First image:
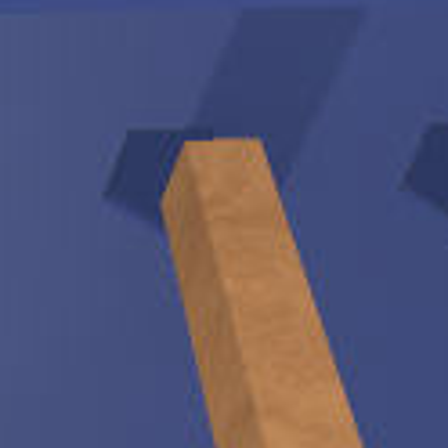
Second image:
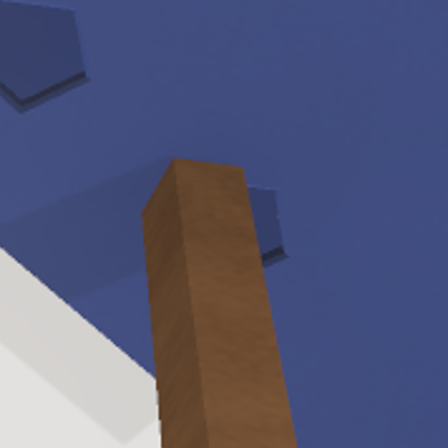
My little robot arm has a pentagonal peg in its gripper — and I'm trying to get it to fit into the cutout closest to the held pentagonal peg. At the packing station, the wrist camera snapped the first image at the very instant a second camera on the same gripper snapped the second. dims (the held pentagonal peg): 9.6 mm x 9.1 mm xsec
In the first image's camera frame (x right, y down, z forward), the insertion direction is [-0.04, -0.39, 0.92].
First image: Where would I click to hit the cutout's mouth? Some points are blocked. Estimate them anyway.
[169, 179]
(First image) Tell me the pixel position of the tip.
[220, 181]
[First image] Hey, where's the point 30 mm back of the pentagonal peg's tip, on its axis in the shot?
[285, 411]
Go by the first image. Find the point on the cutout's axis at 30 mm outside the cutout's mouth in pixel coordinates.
[223, 412]
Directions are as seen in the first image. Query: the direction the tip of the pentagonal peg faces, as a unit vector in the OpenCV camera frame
[-0.04, -0.38, 0.92]
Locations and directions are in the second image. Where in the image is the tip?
[199, 201]
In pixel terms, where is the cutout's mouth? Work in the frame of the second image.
[231, 231]
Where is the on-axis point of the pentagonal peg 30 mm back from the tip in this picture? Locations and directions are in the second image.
[230, 413]
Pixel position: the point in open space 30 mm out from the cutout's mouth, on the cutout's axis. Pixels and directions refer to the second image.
[270, 445]
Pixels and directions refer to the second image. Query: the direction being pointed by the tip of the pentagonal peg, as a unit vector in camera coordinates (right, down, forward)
[0.05, -0.36, 0.93]
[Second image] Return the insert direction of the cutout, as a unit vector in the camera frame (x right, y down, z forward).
[0.05, -0.36, 0.93]
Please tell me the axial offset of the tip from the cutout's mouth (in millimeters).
0.2 mm
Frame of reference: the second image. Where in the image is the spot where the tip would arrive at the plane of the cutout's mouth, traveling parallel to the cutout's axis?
[199, 200]
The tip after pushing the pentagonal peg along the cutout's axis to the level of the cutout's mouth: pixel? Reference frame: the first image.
[219, 180]
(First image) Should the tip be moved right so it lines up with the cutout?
no
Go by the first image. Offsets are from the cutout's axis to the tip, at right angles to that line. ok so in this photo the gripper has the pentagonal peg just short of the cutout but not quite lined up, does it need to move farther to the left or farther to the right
farther to the left
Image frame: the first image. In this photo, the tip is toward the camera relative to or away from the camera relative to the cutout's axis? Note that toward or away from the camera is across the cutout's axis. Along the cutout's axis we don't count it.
away
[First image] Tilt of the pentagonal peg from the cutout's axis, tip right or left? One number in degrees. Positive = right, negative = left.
-0.1
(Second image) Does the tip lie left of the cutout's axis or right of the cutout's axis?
left
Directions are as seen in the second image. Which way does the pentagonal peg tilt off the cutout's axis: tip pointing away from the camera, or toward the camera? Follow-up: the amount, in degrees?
toward, 0.2°
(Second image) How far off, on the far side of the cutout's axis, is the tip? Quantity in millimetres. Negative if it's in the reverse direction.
-3.4
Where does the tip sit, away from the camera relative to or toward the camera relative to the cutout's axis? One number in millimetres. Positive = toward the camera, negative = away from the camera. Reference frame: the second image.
3.4
